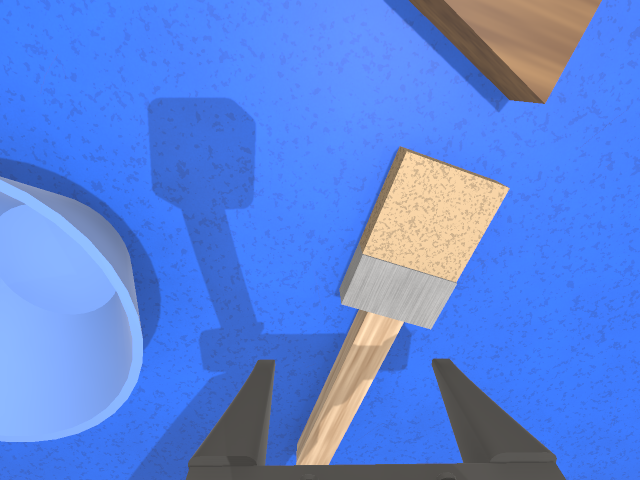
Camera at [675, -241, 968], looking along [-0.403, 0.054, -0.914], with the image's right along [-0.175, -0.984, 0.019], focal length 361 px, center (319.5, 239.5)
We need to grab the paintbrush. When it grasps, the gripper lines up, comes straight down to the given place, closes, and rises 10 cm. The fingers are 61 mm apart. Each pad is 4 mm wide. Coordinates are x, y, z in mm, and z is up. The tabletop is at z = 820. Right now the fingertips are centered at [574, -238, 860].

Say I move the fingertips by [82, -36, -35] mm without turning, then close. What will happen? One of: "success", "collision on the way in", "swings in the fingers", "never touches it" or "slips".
never touches it

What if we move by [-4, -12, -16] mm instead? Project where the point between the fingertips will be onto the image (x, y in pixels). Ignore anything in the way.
[379, 337]

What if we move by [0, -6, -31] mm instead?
[359, 313]

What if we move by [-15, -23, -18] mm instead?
[404, 350]
